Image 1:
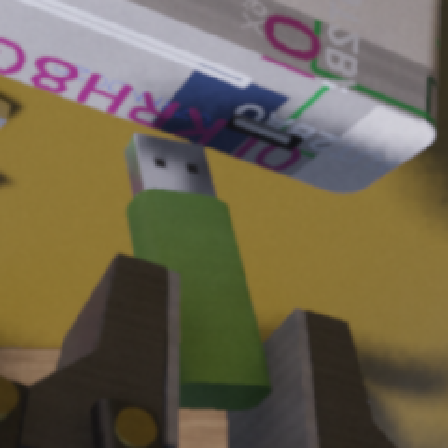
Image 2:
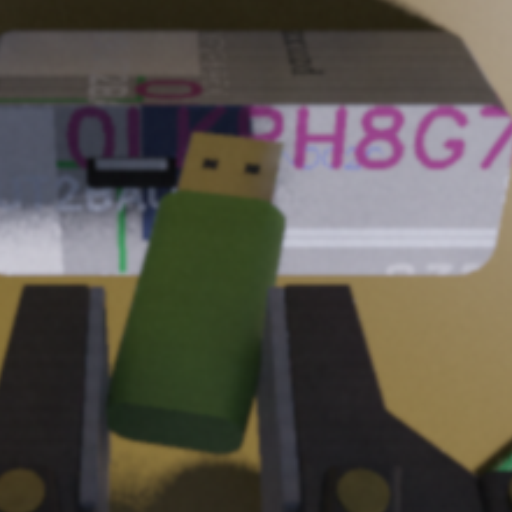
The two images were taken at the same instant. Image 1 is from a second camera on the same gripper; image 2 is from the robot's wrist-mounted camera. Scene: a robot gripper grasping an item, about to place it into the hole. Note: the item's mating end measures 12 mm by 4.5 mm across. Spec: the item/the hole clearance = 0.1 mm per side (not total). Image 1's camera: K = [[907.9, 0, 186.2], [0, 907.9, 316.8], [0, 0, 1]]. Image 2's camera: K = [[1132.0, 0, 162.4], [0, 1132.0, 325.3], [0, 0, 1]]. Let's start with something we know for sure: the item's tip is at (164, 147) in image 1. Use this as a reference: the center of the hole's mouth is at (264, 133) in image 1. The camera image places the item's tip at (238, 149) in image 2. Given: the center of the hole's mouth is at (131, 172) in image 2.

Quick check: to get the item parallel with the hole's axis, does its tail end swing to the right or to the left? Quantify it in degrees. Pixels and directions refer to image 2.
right, 12°
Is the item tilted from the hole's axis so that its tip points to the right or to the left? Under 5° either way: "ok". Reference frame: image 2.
right
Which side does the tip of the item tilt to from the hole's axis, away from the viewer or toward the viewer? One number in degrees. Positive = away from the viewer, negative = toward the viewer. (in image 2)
-17
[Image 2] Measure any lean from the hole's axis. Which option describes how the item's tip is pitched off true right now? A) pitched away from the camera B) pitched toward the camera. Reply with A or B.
B
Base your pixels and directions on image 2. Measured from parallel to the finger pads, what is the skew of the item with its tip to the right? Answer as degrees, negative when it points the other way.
11
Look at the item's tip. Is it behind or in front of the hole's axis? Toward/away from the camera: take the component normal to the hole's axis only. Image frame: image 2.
in front
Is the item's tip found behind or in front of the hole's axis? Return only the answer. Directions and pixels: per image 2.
in front
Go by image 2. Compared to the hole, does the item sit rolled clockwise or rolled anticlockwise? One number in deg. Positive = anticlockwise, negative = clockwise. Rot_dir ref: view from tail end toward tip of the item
0
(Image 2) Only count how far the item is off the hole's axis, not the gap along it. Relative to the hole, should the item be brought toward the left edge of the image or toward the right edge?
It should be brought toward the left edge.
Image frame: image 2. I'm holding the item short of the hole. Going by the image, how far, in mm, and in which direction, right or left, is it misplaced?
14.2 mm, right
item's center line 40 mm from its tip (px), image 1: (212, 371)
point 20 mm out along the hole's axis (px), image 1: (250, 247)
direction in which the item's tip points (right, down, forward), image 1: [-0.17, -0.84, 0.51]
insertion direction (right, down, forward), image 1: [0.13, -0.93, 0.35]
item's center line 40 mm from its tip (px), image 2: (179, 400)
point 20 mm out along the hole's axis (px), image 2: (127, 248)
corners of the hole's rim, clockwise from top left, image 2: (85, 156), (176, 156), (176, 188), (86, 188)
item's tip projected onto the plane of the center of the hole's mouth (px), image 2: (236, 132)
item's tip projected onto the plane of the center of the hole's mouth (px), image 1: (168, 120)
